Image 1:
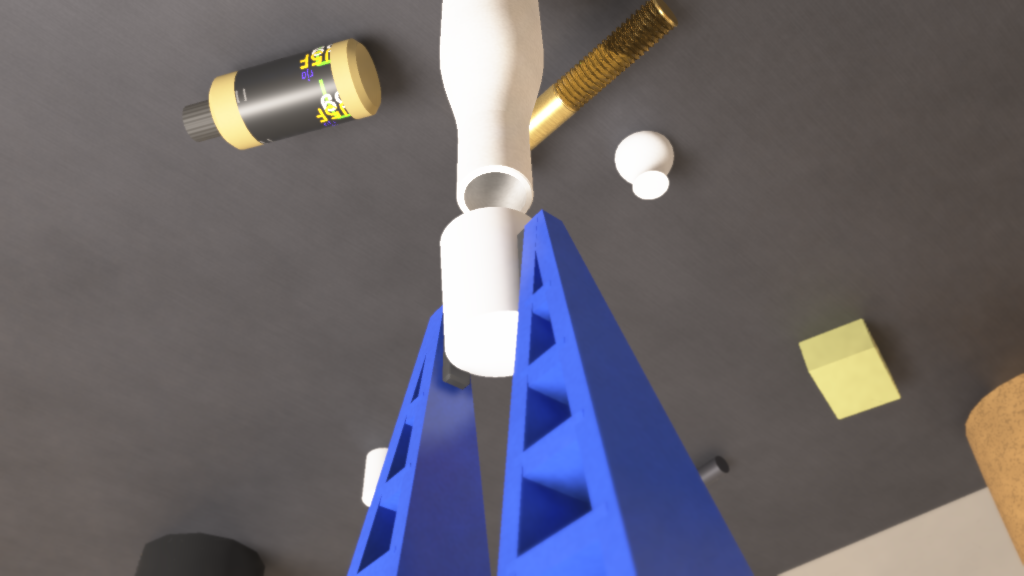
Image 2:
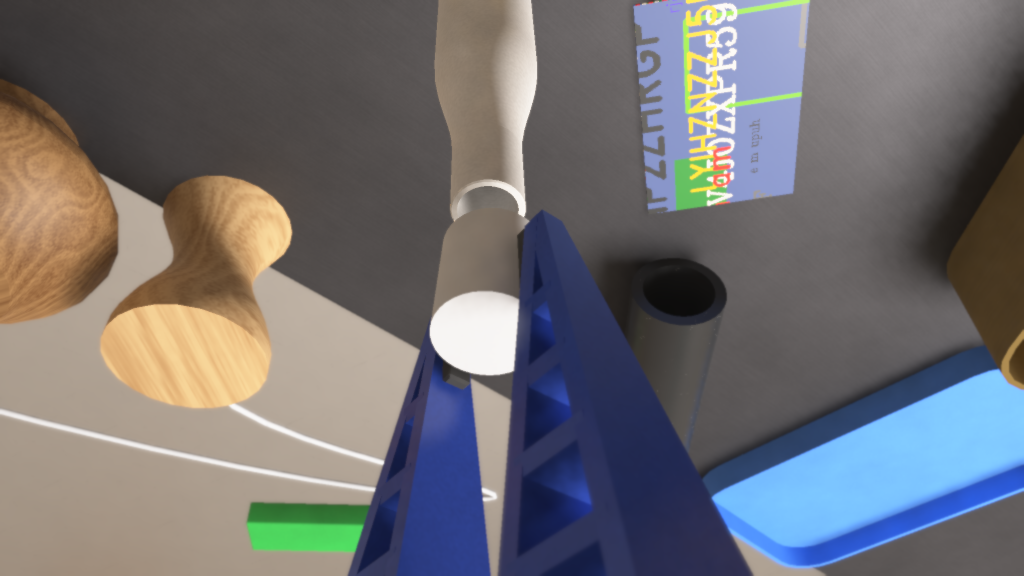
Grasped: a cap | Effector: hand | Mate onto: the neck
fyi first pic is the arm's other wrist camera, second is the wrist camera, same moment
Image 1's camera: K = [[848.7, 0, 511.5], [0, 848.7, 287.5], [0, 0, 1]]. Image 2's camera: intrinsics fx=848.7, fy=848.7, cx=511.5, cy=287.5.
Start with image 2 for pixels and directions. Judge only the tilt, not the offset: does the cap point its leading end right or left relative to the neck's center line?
Right
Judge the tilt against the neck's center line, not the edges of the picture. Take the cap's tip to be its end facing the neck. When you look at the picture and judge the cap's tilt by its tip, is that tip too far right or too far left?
The tip is too far right.
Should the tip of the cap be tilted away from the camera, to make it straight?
No
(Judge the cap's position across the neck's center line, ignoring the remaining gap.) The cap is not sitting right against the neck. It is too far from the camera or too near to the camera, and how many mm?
Too near to the camera, by 0.8 mm.
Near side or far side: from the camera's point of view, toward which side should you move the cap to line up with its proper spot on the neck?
Far side
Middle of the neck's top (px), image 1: (495, 197)
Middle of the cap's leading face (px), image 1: (491, 241)
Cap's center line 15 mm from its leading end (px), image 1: (497, 304)
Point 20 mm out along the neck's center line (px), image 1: (496, 267)
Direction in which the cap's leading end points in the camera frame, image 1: [-0.09, -0.77, 0.63]
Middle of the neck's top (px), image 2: (487, 210)
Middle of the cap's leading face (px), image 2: (493, 248)
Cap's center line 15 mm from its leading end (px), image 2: (489, 300)
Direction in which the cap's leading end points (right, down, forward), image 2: [0.03, -0.64, 0.77]
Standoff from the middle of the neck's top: 12.1 mm
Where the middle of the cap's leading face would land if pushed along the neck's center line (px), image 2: (492, 207)
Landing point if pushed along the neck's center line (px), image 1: (490, 200)
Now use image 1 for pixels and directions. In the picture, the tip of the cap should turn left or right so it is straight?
right
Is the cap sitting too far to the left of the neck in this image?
Yes
